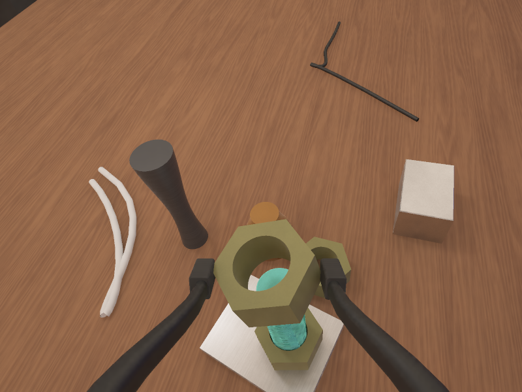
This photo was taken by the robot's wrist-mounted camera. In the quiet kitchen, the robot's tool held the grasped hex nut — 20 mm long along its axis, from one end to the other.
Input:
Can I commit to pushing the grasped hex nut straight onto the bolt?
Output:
Not yet. Swing the grasped hex nut's tail end 9 deg right and 2 deg to the near side, pivoting on its leading end. Move the grasped hex nut 0.15 cm right and 0.47 cm to the far side. Then guide it straight on.
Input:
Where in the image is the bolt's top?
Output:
(278, 288)
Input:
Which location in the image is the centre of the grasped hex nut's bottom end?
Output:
(274, 282)
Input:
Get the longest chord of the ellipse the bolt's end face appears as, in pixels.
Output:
43 px
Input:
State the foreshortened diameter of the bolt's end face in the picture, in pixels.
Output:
41 px
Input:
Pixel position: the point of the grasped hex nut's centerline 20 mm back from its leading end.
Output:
(261, 262)
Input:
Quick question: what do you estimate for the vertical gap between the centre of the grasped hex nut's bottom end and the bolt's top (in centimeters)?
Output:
1.77 cm
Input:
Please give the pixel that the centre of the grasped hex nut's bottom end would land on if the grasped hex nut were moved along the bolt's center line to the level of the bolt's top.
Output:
(277, 297)
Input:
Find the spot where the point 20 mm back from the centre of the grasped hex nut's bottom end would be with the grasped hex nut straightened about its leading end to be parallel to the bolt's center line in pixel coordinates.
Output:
(268, 261)
